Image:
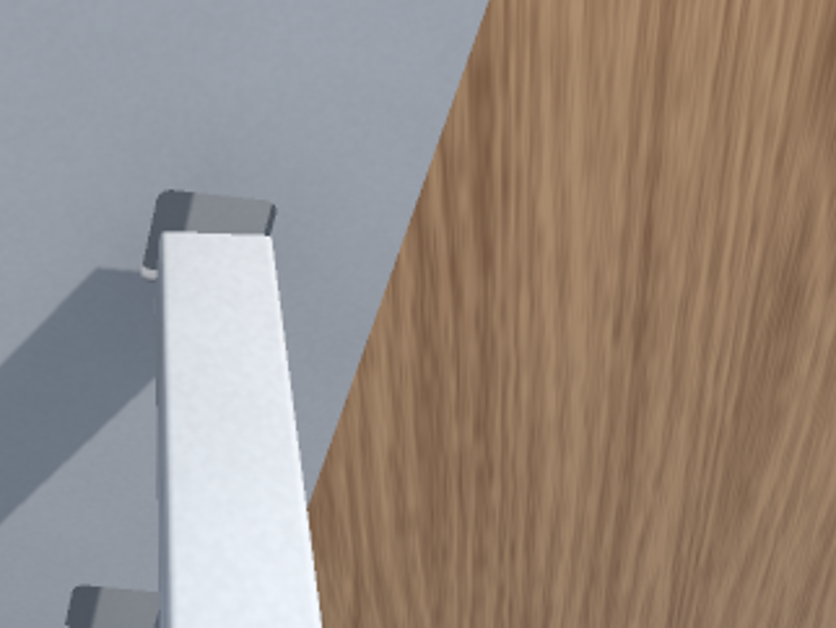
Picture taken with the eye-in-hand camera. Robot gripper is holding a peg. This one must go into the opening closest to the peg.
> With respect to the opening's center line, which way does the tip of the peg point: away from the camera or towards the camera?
towards

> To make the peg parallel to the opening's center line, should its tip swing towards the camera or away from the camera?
away

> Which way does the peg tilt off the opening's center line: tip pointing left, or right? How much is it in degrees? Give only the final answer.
right, 4 deg

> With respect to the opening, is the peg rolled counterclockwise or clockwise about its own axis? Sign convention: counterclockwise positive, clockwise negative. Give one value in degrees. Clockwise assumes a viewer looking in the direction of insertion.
+8

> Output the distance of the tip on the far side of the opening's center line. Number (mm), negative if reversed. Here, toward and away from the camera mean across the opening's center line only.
0

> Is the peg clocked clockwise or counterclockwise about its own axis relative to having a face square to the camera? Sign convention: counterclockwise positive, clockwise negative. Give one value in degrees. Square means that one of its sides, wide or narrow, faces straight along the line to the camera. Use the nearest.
-7
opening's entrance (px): [207, 242]
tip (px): [211, 271]
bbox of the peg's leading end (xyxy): [154, 231, 272, 309]
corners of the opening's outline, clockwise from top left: [158, 188], [279, 202], [253, 293], [138, 281]
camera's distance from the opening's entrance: 10.4 cm
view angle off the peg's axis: 49 deg
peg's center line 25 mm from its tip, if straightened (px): [251, 516]
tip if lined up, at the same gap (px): [211, 267]
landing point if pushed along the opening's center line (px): [207, 246]
